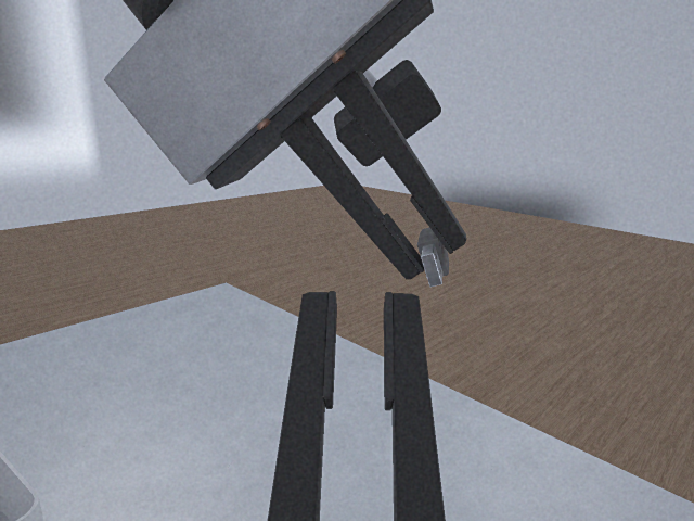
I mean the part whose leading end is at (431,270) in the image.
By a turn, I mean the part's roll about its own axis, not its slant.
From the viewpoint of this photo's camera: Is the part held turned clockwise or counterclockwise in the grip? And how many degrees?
20° clockwise
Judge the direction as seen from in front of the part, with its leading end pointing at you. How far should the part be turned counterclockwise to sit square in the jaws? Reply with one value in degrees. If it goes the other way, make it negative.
20
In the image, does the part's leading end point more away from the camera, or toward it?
Toward
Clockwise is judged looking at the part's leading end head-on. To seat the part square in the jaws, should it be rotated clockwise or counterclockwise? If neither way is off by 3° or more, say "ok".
Counterclockwise
